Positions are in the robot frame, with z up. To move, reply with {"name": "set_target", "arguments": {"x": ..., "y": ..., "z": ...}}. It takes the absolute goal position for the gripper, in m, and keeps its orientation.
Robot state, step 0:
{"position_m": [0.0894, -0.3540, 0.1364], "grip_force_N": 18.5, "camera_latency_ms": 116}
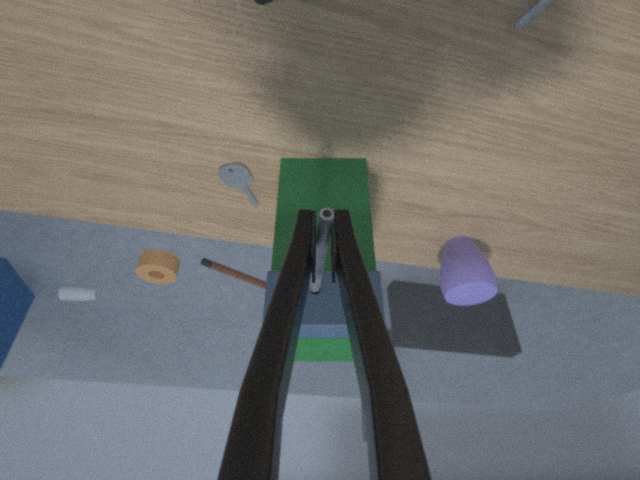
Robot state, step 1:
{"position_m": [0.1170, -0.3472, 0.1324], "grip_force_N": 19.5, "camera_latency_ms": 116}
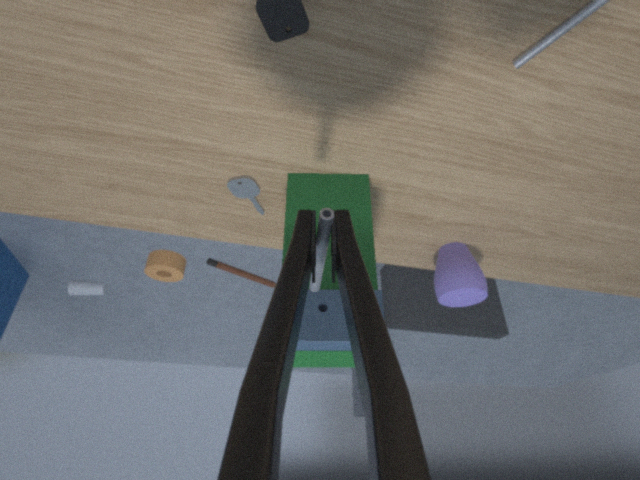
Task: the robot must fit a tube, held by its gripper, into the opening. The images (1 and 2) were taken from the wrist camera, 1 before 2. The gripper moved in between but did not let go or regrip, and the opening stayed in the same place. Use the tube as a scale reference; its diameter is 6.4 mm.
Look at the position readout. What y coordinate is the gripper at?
-0.3472 m
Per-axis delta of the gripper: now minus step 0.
[0.0276, 0.0068, -0.0040]
